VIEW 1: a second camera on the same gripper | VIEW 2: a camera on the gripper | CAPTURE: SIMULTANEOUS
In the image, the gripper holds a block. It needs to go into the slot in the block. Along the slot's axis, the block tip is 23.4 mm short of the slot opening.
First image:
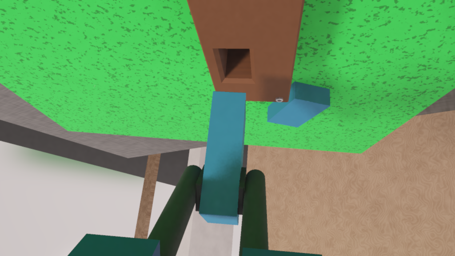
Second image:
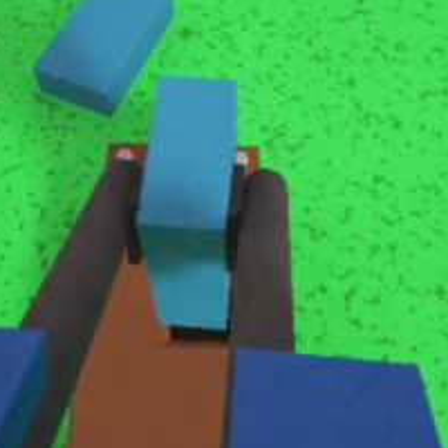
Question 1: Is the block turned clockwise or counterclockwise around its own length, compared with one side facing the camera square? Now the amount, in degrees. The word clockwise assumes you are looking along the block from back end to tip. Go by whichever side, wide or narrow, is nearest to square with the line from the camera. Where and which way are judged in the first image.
Counterclockwise, 5 degrees
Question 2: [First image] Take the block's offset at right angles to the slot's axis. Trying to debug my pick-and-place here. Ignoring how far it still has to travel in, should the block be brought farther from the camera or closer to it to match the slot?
Farther
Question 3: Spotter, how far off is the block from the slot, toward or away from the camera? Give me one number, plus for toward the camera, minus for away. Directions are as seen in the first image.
+5.5 mm
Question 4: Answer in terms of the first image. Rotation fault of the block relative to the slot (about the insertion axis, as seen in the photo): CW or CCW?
CW
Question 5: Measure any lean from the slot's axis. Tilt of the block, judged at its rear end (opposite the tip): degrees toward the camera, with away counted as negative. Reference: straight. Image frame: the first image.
2°
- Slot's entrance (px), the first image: (235, 67)
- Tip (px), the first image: (230, 106)
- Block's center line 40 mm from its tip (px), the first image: (222, 195)
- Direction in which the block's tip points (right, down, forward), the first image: [0.09, -0.92, 0.38]
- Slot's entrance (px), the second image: (202, 279)
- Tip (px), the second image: (199, 261)
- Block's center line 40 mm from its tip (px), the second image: (192, 174)
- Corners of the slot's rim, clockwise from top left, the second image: (176, 225), (232, 226), (231, 339), (169, 337)
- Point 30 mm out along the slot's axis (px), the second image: (199, 224)
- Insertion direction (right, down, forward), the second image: [0.02, 0.62, 0.79]
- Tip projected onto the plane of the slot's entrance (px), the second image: (202, 301)
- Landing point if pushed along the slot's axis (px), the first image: (234, 61)
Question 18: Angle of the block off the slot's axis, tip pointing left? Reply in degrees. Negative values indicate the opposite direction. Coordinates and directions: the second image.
0
